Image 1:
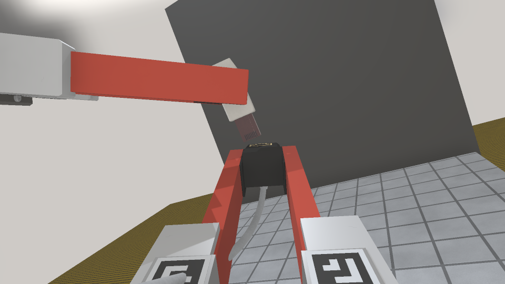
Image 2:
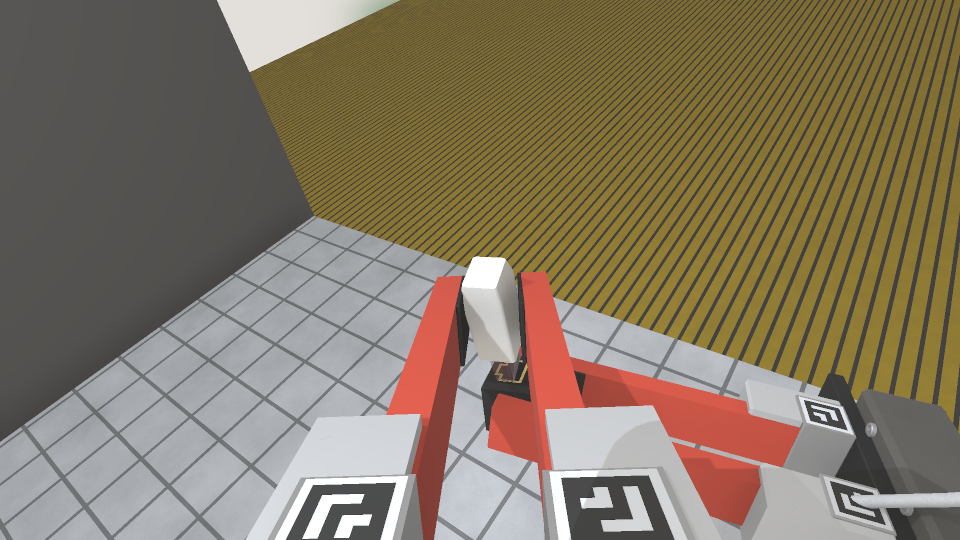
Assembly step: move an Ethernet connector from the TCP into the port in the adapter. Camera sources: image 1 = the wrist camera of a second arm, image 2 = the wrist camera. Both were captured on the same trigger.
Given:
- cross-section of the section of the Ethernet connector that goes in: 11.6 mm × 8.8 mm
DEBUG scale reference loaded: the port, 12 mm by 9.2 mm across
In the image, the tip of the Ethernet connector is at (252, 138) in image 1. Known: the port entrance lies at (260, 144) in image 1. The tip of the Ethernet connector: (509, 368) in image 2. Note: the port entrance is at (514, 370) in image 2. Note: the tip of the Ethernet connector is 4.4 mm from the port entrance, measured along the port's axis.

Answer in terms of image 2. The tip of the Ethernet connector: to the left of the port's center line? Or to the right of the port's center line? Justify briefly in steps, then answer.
Tip at (509, 368), port at (514, 370)
Gap along the axis ≈ 4.4 mm
Pushed straight in, it lands at (509, 378)
Its miss has a component of 4.8 px left
Scale that way ≈ 2.63 px/mm
Offset = 4.8 / 2.63 = 1.8 mm
Answer: left
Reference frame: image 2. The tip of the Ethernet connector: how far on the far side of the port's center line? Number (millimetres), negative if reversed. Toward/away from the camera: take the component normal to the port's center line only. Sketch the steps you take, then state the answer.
Image 2: tip at (509, 368), port at (514, 370)
Image 1: tip at (252, 138), port at (260, 144)
Let g be the gap along the axis, d the offset away from image 2's camera, and s the offset to the right in image 2
s ≈ -1.8 mm
In image 2 it looks 1.0 mm out along the axis: 0.82 g + 0.58 d = 1.0
In image 1 it looks -4.8 mm across the axis (right is positive): 0.96 d + 0.28 s = -4.8
Solving: g = 4.4 mm, d = -4.5 mm
Answer: -4.5
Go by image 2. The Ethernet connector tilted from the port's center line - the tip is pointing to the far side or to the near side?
far side
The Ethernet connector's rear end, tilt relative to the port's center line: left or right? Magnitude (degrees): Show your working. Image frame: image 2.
Tip at (509, 368)
50 mm back along its center line: (484, 272)
If it were straight, that would be at (496, 244)
The difference has a component of 14.5 px left
At about 3.1 px/mm, that's 14.5 / 3.1 = 4.7 mm
Its rear end leans asin(4.7 / 50) = 5° that way, so its tip points right
Answer: left, 5°
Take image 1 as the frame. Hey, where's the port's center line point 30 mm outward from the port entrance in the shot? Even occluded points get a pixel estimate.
(257, 97)
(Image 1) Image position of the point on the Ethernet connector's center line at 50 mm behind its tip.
(220, 64)
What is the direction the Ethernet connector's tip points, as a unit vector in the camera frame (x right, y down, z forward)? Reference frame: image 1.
[0.40, 0.92, 0.07]
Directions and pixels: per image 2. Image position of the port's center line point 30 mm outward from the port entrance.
(507, 302)
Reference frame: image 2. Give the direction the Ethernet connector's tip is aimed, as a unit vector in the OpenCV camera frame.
[0.19, 0.72, 0.67]
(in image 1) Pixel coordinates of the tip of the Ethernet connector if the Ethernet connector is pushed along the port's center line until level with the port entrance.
(253, 145)
